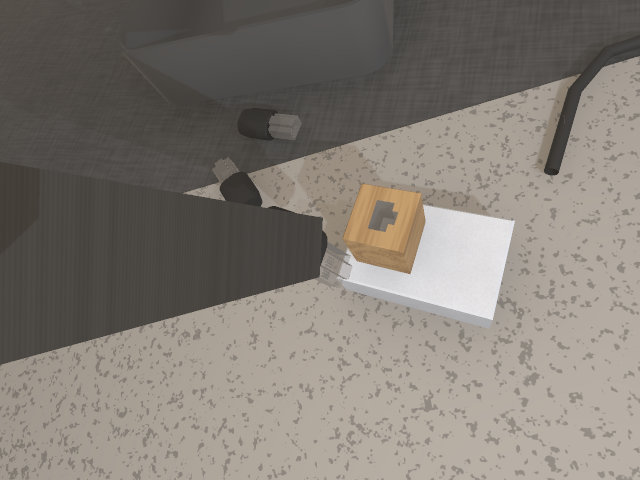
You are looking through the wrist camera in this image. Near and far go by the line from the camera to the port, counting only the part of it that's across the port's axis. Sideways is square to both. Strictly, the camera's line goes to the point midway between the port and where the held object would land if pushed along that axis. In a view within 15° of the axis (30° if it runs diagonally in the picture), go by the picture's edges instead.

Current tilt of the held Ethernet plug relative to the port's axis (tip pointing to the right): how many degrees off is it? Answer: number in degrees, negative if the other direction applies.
18.1
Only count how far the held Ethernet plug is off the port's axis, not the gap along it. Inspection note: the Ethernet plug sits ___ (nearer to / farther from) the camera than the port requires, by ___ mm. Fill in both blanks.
Nearer to, 12.9 mm
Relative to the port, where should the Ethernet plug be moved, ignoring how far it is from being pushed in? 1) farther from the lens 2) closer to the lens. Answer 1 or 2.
1
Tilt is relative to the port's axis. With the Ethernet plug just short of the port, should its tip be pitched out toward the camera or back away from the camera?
Back away from the camera
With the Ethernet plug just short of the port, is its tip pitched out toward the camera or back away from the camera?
Out toward the camera
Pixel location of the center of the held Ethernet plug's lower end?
(339, 271)
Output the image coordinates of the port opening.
(381, 215)
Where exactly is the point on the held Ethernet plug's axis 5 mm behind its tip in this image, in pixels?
(329, 265)
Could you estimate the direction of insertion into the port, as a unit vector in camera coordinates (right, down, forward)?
[0.29, 0.37, 0.88]
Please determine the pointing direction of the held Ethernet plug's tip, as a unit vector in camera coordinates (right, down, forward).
[0.63, 0.38, 0.67]
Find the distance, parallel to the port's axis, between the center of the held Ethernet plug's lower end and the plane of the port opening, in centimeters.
0.43 cm
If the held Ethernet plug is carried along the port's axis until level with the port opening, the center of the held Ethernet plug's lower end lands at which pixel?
(342, 274)
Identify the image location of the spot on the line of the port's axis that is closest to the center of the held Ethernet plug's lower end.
(379, 210)
